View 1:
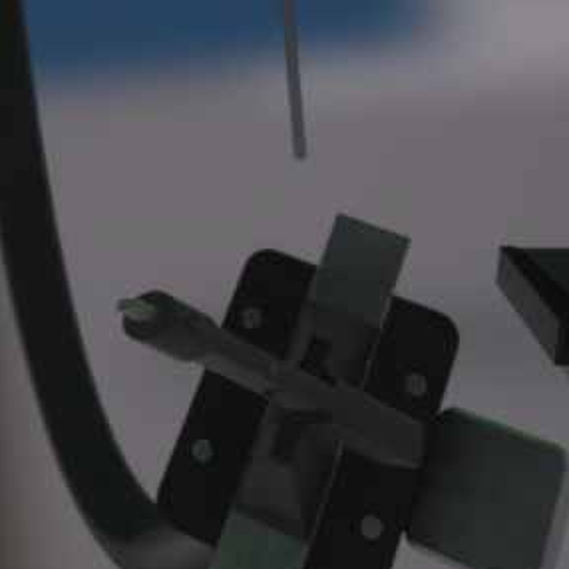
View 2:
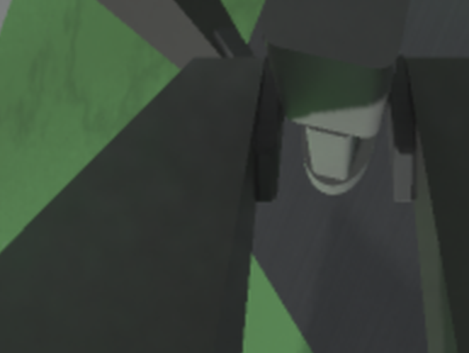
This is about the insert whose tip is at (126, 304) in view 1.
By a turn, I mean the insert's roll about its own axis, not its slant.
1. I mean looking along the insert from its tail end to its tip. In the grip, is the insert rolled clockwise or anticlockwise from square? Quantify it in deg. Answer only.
clockwise, 12.8 degrees
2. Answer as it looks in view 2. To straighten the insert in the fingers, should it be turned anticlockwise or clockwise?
anticlockwise
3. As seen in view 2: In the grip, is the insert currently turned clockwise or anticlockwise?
clockwise
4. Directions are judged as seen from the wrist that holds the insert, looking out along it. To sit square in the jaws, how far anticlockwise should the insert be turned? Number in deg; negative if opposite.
12.8
